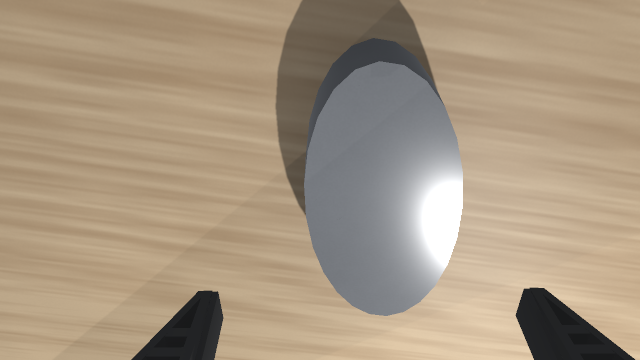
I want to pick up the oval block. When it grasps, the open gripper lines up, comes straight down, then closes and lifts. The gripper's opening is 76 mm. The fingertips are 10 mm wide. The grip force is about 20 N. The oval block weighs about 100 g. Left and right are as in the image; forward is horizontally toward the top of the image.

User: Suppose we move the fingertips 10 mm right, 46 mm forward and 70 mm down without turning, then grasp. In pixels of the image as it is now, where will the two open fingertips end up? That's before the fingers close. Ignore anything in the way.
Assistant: (273, 38) and (508, 34)

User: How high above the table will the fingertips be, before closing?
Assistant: 7 mm

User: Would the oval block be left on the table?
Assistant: Yes

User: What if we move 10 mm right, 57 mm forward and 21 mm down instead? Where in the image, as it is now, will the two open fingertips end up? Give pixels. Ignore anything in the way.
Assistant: (250, 59) and (591, 53)

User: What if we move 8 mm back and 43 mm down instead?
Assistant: (246, 222) and (470, 219)

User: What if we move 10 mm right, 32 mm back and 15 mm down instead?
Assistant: (270, 334) and (509, 332)

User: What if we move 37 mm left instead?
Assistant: (76, 303) and (372, 300)

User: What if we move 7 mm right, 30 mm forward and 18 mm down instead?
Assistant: (249, 166) and (553, 162)

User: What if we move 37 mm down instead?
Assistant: (241, 214) and (479, 211)
